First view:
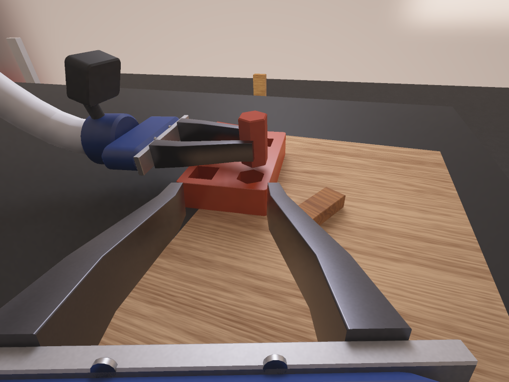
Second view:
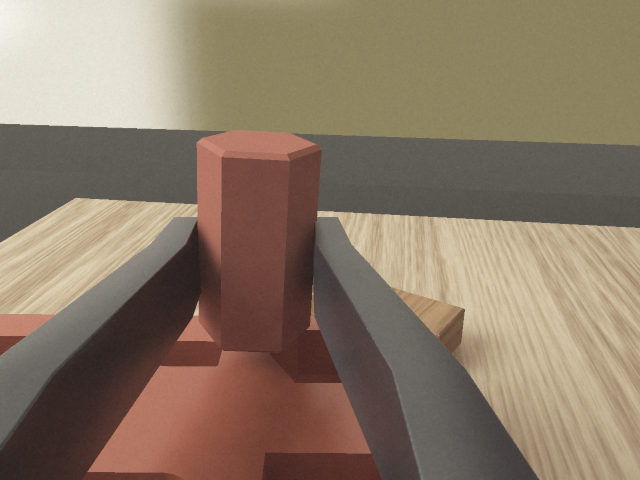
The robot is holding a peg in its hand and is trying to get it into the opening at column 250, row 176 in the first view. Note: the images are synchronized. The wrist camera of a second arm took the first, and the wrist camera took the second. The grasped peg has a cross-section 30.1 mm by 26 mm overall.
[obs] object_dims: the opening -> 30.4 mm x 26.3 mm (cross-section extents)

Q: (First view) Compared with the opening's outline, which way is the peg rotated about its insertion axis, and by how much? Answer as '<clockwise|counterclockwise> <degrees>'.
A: counterclockwise 1.5
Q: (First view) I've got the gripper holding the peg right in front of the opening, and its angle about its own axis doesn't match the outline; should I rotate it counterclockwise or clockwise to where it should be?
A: Rotate it 1.5° clockwise.
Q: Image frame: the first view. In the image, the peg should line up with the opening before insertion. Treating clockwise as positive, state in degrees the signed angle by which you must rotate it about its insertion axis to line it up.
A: +1.5°
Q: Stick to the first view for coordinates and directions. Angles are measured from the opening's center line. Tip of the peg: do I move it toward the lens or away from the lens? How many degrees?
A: Toward the lens, 2.9°
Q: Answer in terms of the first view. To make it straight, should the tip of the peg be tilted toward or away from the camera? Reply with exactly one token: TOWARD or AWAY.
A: TOWARD
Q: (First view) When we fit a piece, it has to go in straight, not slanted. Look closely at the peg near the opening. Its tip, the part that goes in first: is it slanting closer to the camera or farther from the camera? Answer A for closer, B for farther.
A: B
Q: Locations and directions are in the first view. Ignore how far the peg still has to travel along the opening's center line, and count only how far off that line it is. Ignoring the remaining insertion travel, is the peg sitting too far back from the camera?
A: Yes.
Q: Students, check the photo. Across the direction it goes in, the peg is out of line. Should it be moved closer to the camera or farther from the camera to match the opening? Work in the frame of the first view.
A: Closer
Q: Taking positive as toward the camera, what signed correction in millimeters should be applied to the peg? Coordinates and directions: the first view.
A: +18.4 mm
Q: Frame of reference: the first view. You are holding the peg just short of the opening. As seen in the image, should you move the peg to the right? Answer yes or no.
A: No
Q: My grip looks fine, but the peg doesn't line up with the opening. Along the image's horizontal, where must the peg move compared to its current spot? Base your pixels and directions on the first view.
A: To the left of it.
